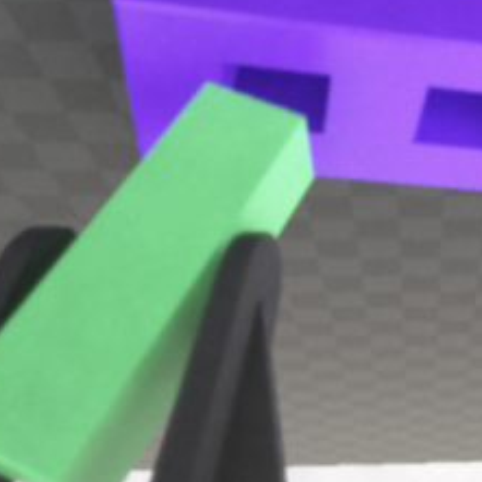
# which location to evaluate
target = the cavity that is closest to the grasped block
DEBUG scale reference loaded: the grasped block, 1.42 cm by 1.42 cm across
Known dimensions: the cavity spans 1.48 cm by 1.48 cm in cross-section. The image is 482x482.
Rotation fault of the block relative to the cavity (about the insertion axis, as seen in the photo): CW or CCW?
CCW

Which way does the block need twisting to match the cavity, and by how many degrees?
Clockwise, 8.2°

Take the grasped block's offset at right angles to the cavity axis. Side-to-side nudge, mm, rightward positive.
1 mm

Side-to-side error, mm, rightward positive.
-1 mm

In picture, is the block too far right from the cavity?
No

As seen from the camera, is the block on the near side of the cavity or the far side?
near

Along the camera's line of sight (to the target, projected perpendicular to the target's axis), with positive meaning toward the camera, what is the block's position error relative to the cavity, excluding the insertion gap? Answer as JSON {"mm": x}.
{"mm": 2}

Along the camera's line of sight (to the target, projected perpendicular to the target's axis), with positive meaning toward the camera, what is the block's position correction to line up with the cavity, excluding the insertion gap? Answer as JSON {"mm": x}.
{"mm": -2}

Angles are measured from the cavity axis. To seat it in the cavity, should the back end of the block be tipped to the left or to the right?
right

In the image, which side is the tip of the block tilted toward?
Right

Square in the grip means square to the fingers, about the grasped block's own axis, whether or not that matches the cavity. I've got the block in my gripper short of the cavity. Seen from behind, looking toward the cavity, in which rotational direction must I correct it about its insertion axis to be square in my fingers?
Counter-clockwise

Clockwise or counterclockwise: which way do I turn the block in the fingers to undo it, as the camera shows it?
counterclockwise
